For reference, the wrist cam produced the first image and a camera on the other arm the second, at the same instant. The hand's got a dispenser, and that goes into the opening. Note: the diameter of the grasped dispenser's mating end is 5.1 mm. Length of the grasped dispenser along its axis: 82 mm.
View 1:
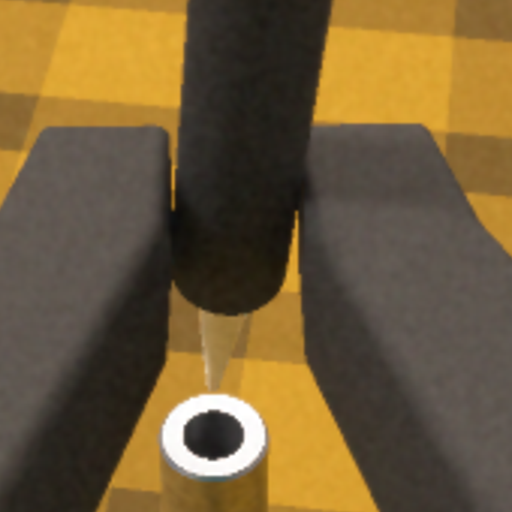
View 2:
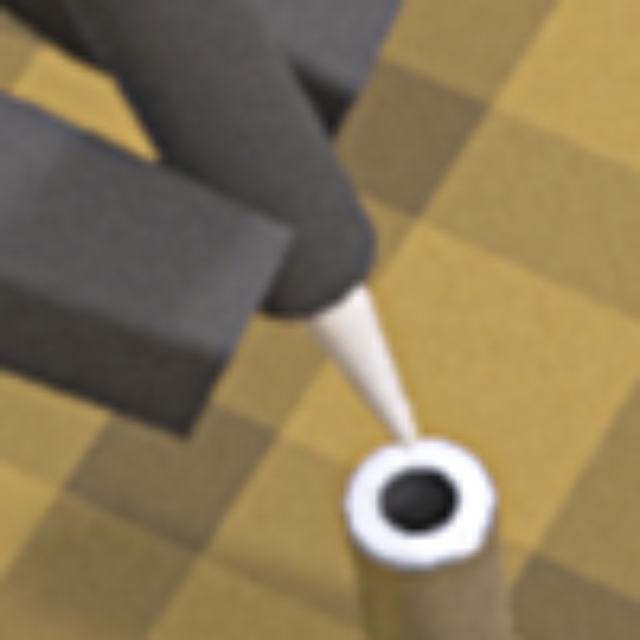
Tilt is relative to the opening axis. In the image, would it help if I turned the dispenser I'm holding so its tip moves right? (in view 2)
No

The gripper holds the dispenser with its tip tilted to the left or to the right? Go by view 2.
The tip is tilted to the right.

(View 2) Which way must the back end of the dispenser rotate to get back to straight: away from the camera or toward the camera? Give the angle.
Toward the camera, 2.7°
